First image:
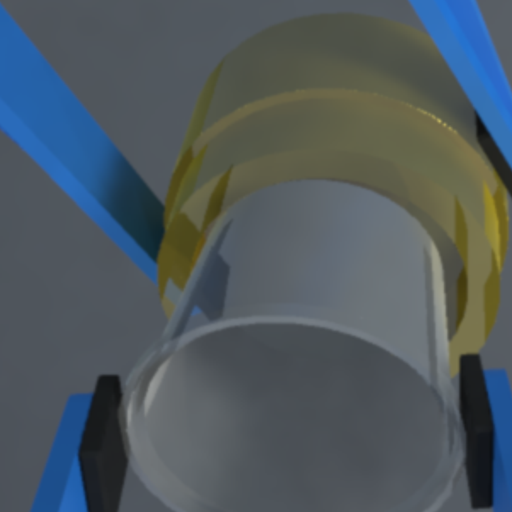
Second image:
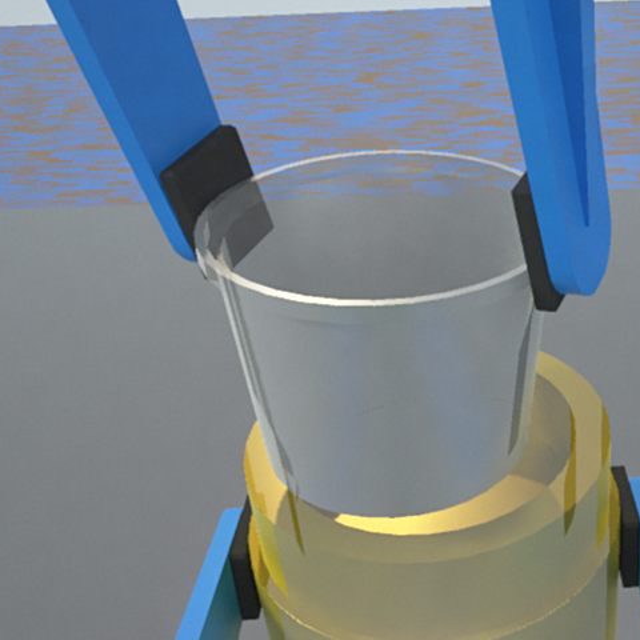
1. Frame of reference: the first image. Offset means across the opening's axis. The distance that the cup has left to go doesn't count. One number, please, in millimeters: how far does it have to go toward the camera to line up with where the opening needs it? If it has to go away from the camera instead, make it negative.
-7.3 mm

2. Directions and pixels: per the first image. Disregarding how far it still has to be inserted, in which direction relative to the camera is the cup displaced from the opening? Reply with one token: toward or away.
toward

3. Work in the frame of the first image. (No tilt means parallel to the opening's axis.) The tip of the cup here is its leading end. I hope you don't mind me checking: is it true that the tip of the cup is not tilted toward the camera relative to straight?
No

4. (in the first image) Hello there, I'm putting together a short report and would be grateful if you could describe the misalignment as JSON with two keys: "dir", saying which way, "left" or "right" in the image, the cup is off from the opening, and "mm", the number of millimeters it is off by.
{"dir": "left", "mm": 1.1}

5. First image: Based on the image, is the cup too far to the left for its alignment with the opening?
Yes

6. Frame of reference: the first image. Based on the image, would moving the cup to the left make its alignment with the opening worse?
Yes
